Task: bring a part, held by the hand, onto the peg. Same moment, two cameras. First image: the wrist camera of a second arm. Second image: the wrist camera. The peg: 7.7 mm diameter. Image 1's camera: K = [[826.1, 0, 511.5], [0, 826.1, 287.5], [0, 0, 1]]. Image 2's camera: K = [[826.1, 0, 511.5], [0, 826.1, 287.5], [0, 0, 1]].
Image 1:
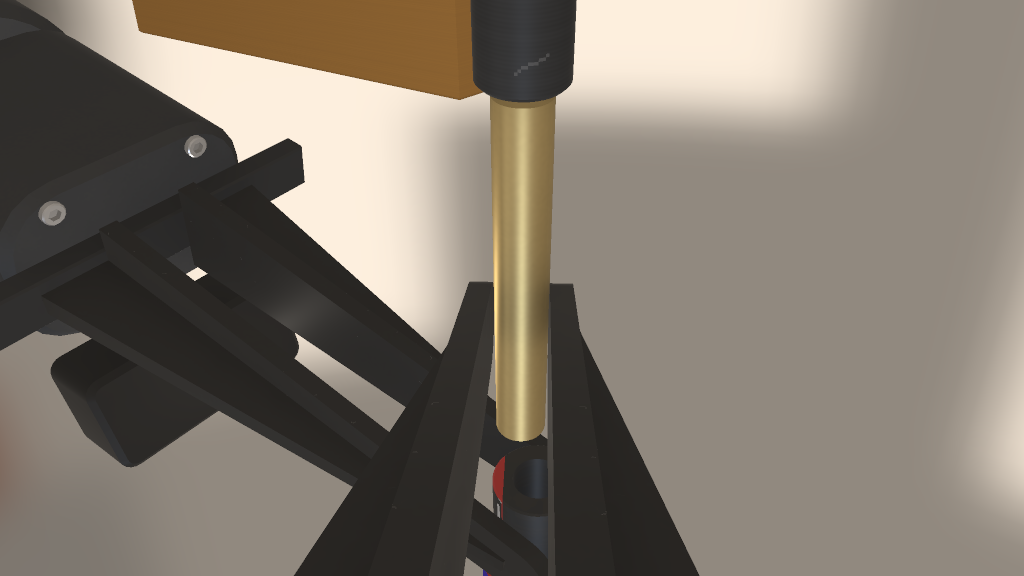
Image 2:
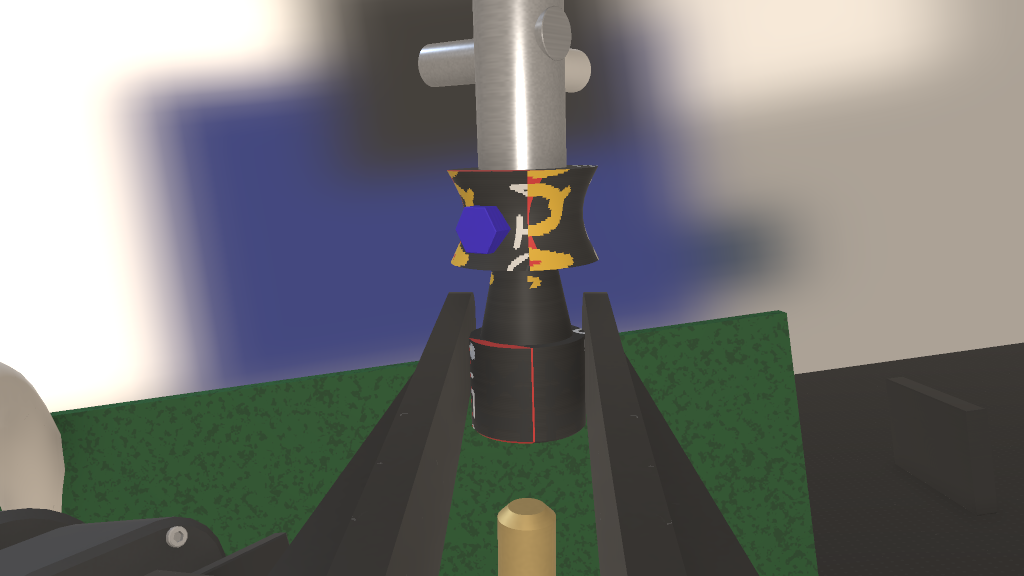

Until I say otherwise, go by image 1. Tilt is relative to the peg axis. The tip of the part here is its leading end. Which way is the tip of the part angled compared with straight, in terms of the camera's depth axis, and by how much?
Away from the camera, 1.8°
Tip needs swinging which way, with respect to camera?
Toward the camera.
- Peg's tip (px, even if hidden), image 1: [520, 428]
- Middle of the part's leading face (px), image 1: [537, 478]
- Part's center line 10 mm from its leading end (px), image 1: [537, 516]
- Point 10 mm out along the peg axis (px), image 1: [520, 468]
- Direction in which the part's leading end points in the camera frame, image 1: [-0.01, -0.80, -0.60]
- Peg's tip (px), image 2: [526, 506]
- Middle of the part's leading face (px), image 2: [529, 423]
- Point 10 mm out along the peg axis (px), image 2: [526, 434]
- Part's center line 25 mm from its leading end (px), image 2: [524, 235]
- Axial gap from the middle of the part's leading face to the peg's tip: 10.2 mm
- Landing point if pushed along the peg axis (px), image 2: [529, 494]
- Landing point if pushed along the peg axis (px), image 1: [538, 437]
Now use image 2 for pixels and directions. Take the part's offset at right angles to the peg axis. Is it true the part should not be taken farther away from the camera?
Yes
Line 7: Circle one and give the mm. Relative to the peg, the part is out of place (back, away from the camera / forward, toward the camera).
Back, away from the camera, 3.4 mm
